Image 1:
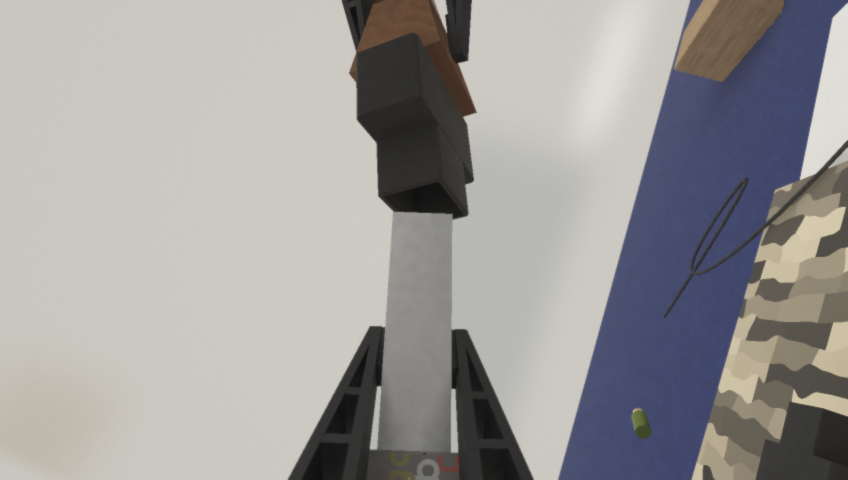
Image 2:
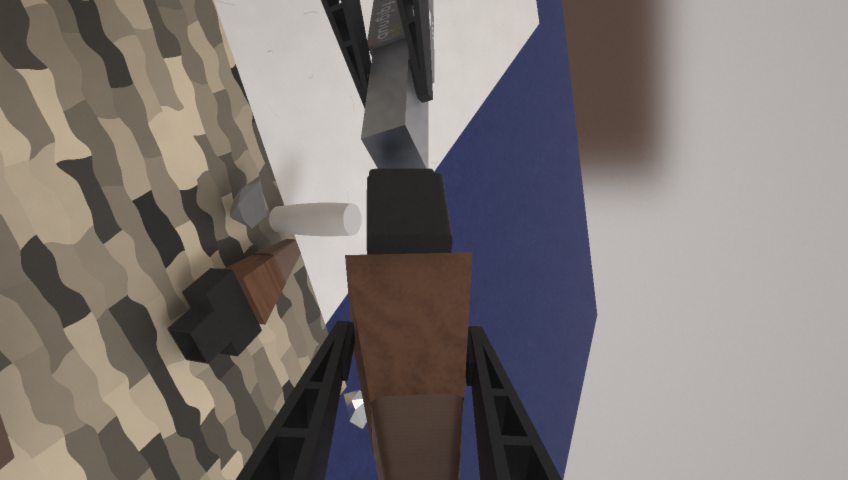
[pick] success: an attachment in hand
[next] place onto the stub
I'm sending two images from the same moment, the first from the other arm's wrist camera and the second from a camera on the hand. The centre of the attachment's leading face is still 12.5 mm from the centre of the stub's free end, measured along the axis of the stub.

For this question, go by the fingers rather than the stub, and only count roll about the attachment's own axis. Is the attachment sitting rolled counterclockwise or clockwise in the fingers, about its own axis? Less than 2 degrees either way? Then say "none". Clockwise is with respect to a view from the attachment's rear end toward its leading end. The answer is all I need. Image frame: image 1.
none
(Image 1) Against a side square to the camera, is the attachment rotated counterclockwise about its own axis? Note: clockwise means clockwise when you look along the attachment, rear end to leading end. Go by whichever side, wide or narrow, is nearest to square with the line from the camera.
no
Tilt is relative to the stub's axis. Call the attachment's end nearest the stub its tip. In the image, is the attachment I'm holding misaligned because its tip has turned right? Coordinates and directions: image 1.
Yes
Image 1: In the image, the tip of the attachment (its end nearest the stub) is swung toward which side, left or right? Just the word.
right
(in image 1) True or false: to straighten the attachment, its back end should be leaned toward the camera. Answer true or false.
false
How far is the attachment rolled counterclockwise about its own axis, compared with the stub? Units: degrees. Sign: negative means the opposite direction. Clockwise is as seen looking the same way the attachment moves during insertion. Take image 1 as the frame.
-23
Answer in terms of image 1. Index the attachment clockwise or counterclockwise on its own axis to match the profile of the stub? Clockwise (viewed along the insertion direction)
counterclockwise
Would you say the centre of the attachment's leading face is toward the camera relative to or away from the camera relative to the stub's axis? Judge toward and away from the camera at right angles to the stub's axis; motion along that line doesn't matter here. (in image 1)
away
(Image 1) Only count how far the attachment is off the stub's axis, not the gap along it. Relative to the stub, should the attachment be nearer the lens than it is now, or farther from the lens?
Nearer
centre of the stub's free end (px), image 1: x=421, y=232
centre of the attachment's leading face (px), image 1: x=425, y=206
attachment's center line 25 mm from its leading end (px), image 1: x=419, y=134
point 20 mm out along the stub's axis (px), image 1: x=424, y=169
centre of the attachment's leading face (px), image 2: x=401, y=200
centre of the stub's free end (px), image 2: x=395, y=156
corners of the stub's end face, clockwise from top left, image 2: x=360, y=138, x=405, y=124, x=428, y=172, x=386, y=184
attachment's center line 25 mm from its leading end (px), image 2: x=404, y=257
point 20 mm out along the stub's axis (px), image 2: x=392, y=199
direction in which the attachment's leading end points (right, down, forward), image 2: [-0.07, -0.69, 0.72]
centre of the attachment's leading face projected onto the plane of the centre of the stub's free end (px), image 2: x=402, y=173
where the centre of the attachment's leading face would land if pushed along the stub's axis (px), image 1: x=424, y=245
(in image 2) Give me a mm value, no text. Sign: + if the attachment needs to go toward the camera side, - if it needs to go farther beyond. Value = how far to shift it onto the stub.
7
